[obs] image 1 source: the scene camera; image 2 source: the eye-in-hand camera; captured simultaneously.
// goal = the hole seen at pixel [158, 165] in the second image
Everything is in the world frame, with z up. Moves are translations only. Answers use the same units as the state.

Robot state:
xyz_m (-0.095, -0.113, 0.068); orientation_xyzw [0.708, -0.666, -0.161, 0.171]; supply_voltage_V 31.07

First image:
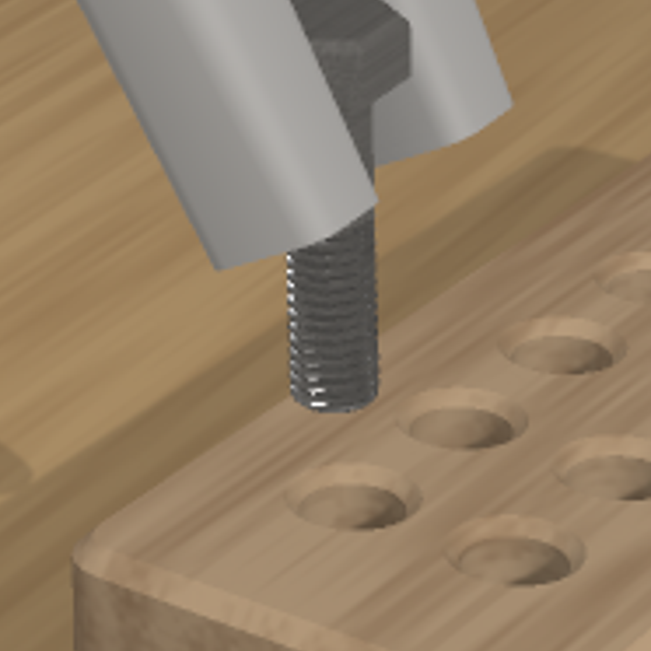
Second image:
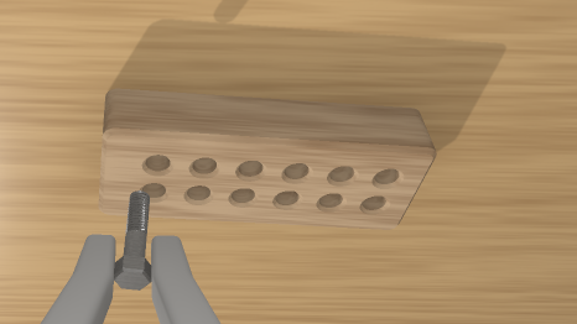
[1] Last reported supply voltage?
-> 31.07 V
